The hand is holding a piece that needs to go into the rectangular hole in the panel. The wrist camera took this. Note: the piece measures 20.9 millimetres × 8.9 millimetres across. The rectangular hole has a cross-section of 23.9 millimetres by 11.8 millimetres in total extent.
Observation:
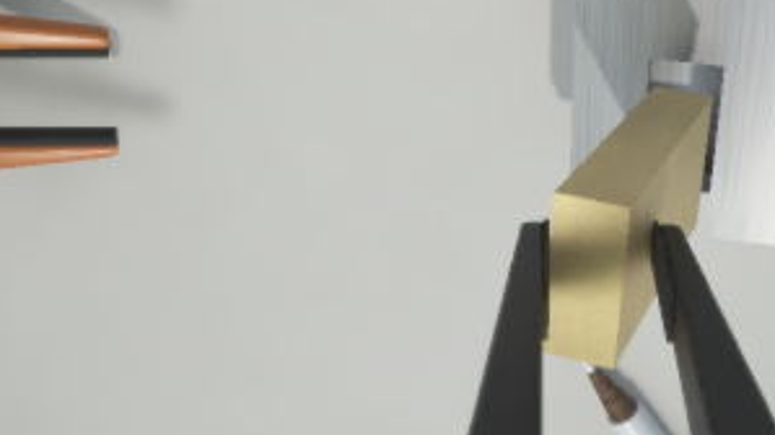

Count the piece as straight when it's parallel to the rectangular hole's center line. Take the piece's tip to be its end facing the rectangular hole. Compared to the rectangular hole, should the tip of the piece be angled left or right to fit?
Left.
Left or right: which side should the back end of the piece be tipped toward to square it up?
Right
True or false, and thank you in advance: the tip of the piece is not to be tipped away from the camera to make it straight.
True
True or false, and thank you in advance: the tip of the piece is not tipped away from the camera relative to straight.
False
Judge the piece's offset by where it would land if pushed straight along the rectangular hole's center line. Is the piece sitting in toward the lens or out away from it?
in
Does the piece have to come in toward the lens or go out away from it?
out
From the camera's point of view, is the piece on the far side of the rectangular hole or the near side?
The near side
